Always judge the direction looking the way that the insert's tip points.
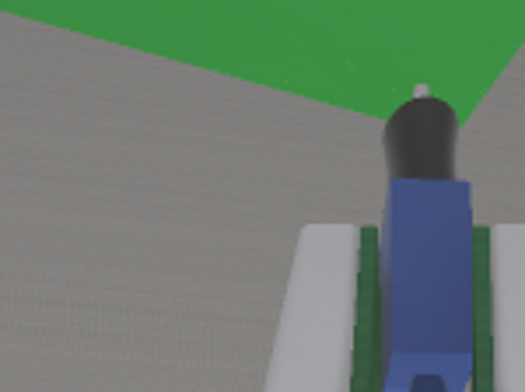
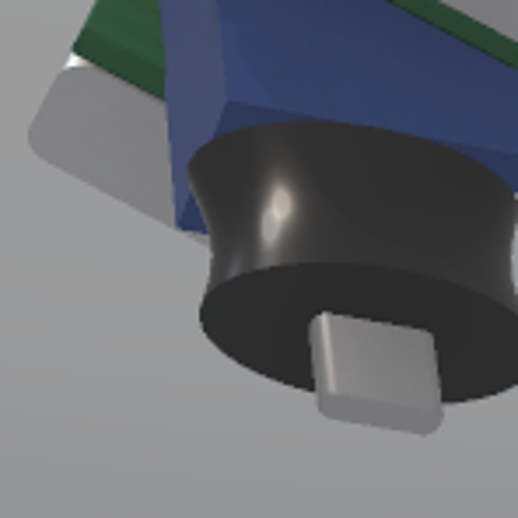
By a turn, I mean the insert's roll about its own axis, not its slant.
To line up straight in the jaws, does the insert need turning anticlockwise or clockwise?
Anticlockwise
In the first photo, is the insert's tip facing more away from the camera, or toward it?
Away
